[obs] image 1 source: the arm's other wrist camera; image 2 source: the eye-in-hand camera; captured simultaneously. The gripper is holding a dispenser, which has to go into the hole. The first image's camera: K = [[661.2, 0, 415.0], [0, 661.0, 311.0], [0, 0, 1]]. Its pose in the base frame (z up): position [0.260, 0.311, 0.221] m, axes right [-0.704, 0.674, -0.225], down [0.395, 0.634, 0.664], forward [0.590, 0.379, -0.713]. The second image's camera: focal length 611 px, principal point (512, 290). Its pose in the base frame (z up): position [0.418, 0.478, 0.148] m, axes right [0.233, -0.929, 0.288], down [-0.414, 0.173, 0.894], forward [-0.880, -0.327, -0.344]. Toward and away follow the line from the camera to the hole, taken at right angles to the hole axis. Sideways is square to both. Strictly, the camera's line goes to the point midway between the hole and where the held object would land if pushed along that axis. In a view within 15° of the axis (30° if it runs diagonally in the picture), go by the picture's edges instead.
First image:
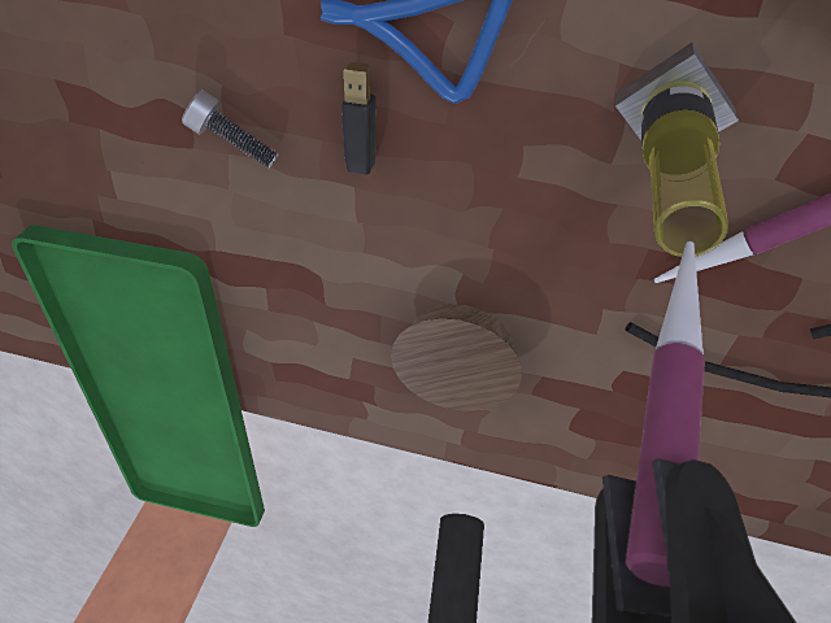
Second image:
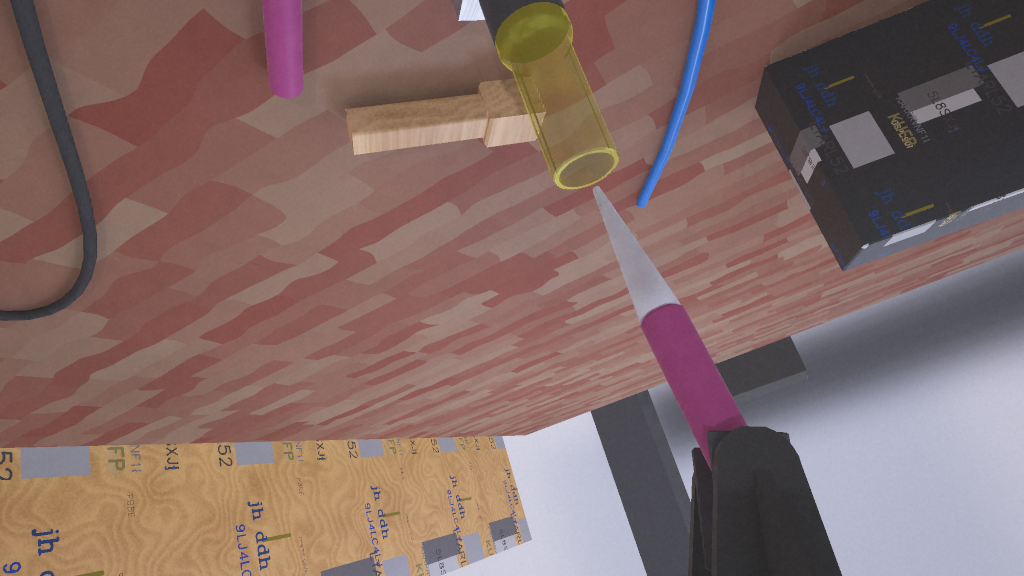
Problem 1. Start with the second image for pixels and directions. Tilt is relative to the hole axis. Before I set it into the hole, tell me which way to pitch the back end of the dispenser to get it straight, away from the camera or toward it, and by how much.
Away from the camera by 7°
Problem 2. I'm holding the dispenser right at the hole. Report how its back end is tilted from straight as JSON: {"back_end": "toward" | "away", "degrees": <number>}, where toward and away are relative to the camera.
{"back_end": "toward", "degrees": 7}
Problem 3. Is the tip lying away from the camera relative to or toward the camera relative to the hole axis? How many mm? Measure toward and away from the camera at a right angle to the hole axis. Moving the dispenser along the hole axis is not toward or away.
toward, 0.3 mm
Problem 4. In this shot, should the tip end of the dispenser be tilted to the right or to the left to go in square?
It should be tilted to the right.
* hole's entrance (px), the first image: (690, 230)
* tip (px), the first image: (689, 244)
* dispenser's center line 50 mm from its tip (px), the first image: (673, 409)
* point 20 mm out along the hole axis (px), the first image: (697, 281)
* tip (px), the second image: (596, 188)
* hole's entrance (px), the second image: (586, 170)
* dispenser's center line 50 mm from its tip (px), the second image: (689, 370)
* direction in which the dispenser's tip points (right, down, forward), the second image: [-0.32, -0.83, 0.46]
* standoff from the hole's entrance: 5.7 mm
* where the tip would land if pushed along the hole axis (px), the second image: (588, 169)
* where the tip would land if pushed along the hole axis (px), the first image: (688, 231)
